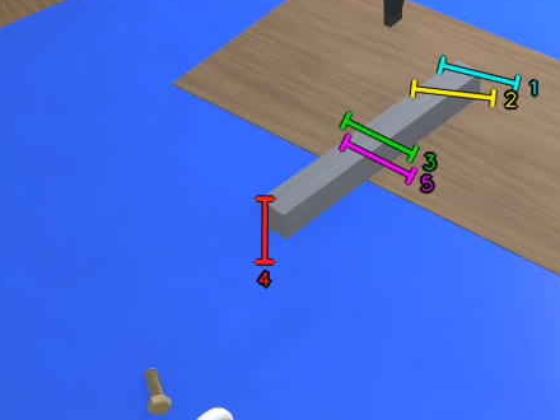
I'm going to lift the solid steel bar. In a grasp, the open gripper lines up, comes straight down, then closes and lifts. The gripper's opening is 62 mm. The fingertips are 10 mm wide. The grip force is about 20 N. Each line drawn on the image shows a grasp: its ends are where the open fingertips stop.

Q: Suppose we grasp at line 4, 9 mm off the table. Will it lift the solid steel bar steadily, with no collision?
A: No
